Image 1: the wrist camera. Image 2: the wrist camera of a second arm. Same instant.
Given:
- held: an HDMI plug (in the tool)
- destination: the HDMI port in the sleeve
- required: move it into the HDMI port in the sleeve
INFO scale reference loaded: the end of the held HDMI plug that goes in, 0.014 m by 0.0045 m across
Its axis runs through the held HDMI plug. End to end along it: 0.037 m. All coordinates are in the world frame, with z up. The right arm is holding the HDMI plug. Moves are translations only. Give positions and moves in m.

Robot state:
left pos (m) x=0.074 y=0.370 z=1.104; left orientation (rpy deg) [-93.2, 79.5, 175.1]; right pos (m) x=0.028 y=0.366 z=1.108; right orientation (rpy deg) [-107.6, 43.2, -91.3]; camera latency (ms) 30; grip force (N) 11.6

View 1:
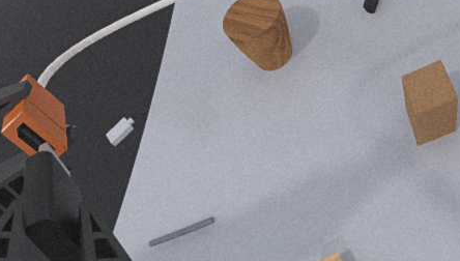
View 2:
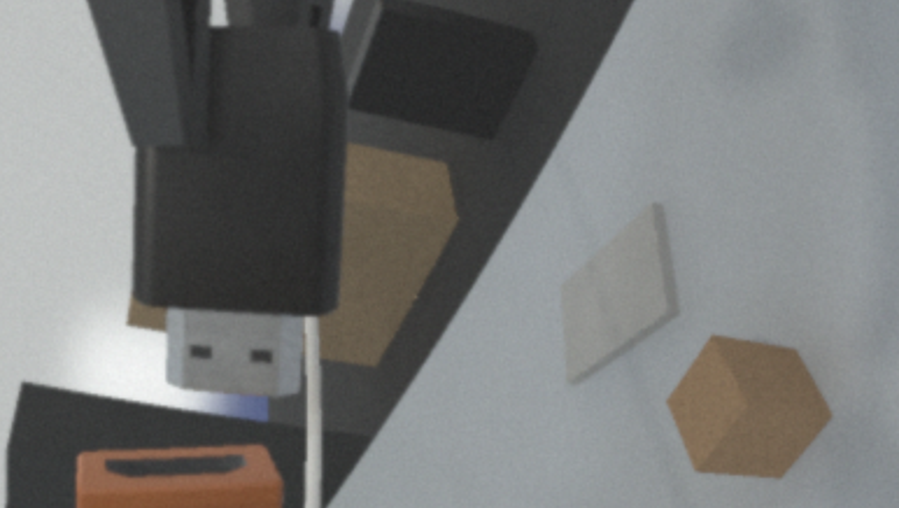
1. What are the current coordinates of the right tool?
x=0.028 y=0.366 z=1.108
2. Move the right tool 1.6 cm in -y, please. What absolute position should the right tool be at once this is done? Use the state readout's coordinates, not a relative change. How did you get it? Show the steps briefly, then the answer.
Now at x=0.028 y=0.366 z=1.108
Move by x=0.000 y=-0.016 z=0.000
x: 0.028 + 0.000 = 0.028
y: 0.366 - 0.016 = 0.350
z: 1.108 + 0.000 = 1.108
So: x=0.028 y=0.350 z=1.108
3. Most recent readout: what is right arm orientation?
[-107.6, 43.2, -91.3]
